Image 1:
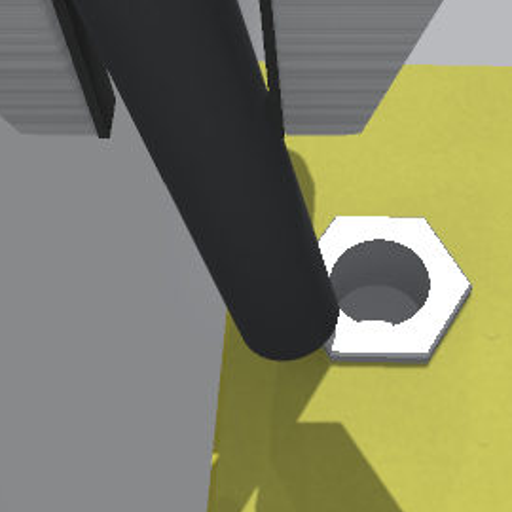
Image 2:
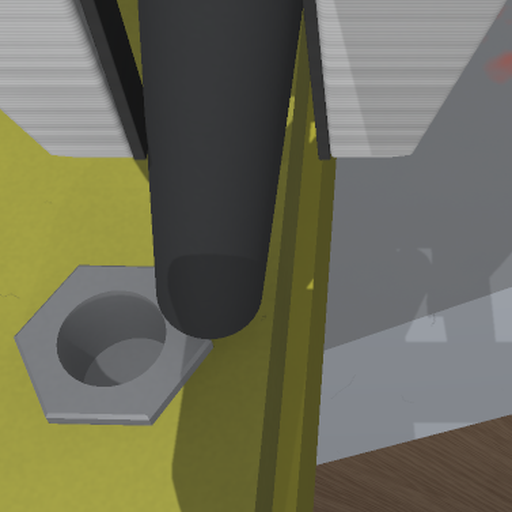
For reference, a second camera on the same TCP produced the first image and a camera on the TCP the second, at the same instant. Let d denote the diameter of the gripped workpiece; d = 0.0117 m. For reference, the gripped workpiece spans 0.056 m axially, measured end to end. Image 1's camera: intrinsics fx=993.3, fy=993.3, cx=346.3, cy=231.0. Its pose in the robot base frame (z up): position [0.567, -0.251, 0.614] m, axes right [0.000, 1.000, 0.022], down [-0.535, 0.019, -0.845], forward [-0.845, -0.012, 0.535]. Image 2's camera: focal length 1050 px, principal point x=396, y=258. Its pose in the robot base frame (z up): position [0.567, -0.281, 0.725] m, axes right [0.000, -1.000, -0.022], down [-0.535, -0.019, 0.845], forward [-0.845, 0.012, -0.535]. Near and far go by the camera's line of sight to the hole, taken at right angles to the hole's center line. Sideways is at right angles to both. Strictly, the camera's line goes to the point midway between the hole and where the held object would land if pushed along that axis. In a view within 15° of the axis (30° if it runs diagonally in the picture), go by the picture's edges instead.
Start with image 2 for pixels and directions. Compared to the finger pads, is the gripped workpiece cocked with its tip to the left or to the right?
Left
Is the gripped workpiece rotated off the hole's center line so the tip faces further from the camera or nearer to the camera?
Further
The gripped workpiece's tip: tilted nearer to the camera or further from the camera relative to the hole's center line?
Further
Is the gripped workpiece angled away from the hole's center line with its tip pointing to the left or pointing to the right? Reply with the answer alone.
Left
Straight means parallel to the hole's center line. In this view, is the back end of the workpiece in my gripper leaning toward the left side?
No
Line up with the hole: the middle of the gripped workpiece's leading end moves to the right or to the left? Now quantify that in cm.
Left, 1.17 cm
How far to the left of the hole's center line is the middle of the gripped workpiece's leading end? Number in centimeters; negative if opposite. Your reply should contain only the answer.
-1.17
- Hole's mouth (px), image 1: x=379, y=281
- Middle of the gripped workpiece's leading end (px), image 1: x=289, y=316
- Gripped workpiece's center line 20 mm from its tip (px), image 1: x=244, y=209
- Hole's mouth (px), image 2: x=111, y=337
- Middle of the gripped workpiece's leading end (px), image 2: x=209, y=291
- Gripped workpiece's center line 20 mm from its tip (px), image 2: x=213, y=199
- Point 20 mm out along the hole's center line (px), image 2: x=62, y=236
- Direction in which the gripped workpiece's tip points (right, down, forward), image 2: [-0.17, 0.46, 0.87]
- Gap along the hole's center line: 0.12 cm
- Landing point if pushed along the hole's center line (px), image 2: x=211, y=296
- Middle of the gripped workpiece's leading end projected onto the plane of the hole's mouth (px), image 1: x=289, y=321
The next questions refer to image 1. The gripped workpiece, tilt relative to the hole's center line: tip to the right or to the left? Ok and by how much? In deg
Right, 10°
